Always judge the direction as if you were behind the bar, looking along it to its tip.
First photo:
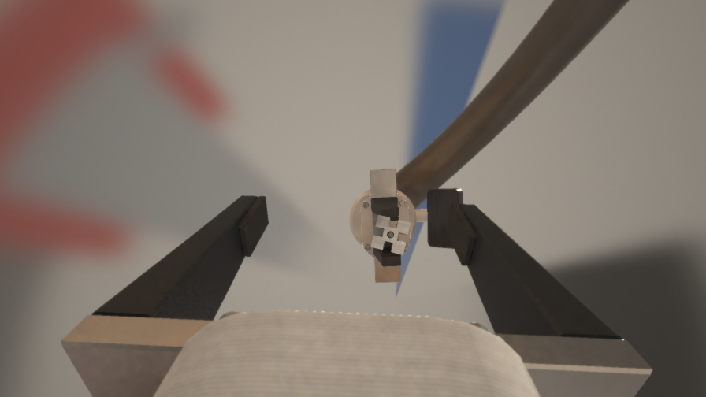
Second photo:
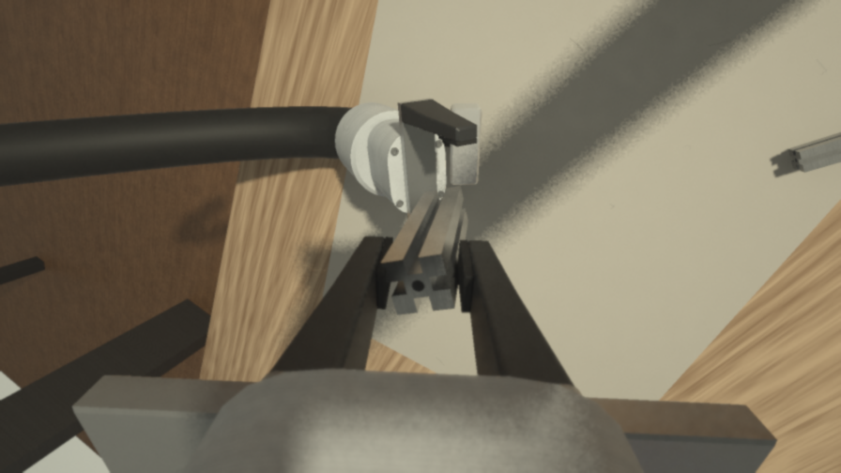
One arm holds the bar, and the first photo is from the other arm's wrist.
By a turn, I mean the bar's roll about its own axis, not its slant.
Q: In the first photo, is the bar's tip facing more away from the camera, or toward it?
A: Toward
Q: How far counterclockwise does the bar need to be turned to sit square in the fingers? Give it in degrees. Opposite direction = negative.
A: -16
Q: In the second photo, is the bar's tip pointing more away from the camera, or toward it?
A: Away
